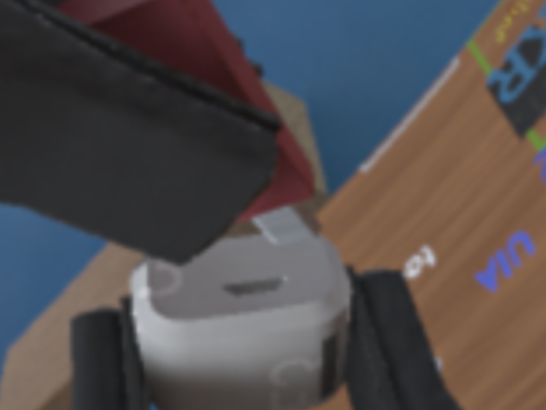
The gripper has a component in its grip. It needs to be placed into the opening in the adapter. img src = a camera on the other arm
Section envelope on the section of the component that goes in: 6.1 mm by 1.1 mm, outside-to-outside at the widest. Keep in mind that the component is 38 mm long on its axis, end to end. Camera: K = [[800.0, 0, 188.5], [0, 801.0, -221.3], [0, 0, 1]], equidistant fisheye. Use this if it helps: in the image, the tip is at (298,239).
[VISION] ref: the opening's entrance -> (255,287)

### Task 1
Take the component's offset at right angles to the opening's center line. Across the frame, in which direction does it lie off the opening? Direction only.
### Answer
right
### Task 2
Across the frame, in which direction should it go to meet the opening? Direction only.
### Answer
left
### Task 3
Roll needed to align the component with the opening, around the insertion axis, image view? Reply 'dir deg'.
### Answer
ccw 11.7
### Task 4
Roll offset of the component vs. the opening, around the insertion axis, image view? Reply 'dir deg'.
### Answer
cw 11.7
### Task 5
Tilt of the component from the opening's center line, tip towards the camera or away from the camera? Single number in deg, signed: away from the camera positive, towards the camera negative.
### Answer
8.2
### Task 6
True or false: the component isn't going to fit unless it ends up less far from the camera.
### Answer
True
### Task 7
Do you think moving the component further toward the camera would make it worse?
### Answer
No
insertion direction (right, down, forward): [0.07, 0.98, 0.20]
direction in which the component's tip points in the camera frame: [0.50, 0.82, 0.27]
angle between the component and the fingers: 26.0 deg
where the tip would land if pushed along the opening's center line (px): (298,247)
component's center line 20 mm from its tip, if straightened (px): (298,96)
